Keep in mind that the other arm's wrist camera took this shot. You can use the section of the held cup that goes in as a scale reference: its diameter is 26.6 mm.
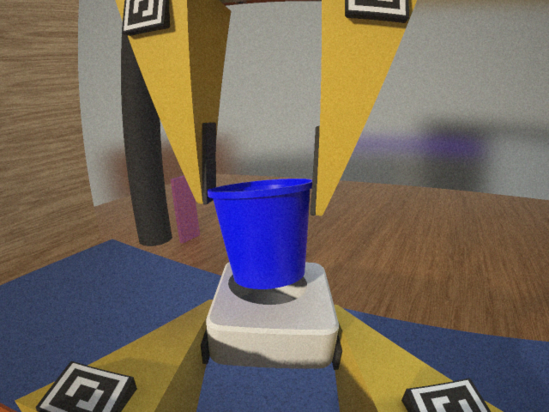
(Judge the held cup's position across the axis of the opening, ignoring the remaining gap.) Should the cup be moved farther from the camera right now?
No
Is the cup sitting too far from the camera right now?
Yes
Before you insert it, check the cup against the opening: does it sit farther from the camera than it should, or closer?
Farther
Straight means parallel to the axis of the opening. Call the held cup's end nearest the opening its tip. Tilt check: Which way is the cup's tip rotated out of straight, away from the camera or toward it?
The tip is rotated 7° toward the camera.
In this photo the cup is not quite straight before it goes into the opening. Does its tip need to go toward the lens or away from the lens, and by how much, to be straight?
Away from the lens, 7°
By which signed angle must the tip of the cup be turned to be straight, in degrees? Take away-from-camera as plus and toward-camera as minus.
+7°
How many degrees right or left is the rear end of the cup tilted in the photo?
7° left.
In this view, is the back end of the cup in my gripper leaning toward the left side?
Yes
